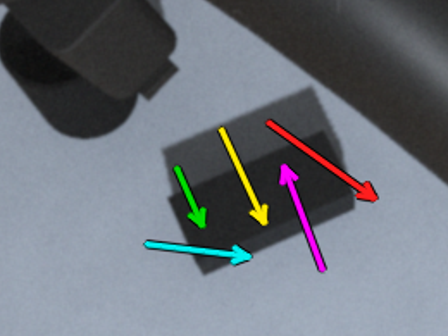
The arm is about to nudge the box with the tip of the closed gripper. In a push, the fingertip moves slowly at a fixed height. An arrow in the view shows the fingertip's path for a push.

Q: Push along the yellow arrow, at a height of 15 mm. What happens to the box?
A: It slides, and turns counterclockwise by about 25° (seen from above).
